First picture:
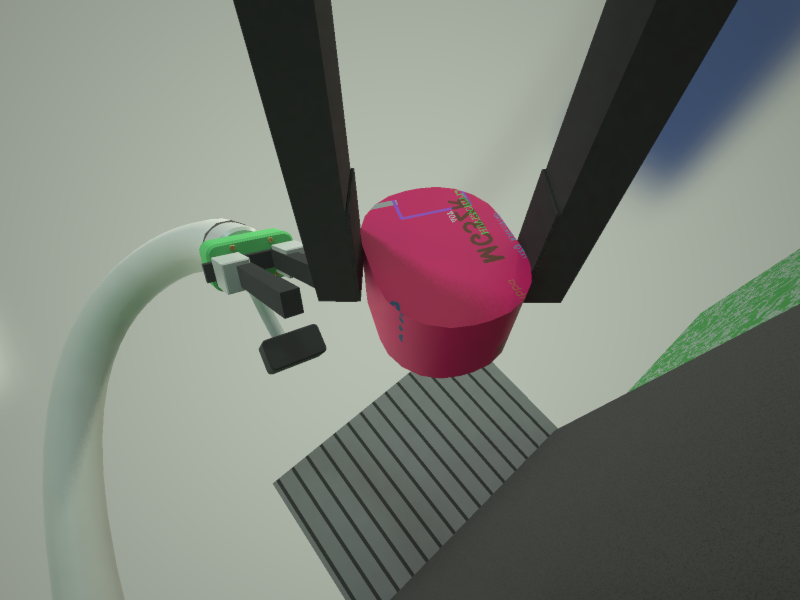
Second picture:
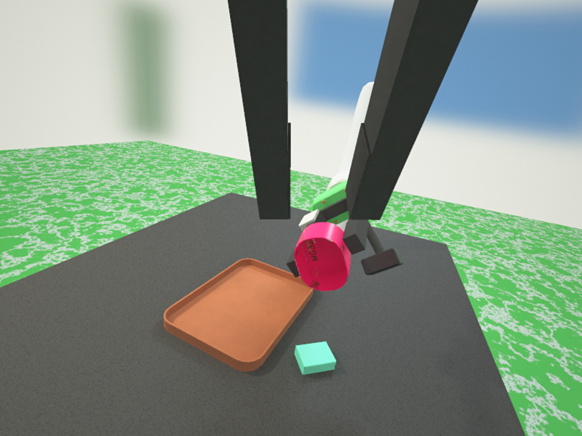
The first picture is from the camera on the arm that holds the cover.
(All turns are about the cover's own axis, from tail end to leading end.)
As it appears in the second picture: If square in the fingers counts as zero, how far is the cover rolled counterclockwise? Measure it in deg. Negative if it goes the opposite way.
-18

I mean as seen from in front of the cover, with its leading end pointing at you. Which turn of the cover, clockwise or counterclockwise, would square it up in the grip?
counterclockwise

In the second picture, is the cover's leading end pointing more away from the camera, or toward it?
toward
